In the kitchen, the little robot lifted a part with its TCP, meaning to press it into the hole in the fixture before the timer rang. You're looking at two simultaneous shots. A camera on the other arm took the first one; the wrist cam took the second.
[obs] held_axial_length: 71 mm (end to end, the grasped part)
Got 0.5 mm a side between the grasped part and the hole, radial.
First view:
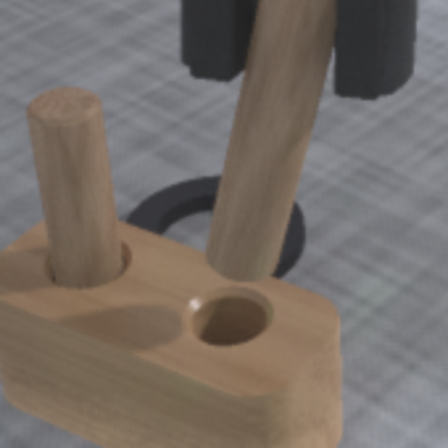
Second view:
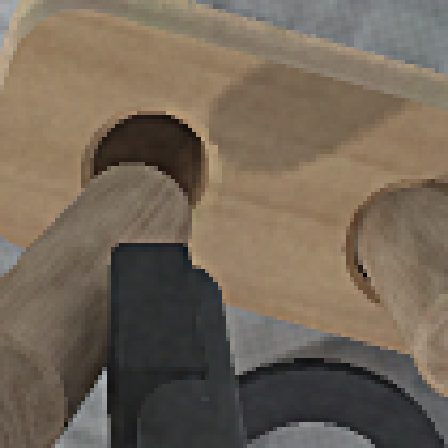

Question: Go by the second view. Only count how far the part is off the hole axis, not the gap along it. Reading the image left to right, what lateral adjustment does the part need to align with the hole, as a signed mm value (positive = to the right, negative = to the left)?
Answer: +3 mm

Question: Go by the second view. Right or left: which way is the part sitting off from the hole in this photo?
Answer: left

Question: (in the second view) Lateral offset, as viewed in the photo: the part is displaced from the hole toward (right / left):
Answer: Left

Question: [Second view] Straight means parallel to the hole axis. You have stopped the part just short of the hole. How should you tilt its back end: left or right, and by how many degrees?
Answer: Right, 13.7°

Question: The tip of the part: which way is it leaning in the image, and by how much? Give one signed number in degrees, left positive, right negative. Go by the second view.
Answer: -13.7°

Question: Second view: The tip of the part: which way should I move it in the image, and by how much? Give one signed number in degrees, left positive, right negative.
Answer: 13.7°

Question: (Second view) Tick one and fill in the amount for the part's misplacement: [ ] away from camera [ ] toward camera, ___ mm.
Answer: Away from camera, 2 mm

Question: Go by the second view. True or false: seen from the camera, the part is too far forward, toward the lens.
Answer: False

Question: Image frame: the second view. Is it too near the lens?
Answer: No

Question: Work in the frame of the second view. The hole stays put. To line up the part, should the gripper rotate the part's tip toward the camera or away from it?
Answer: Rotate the tip 4.4° toward the camera.

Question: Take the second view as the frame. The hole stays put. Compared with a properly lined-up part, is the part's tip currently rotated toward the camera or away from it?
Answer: The tip is rotated 4.4° away from the camera.
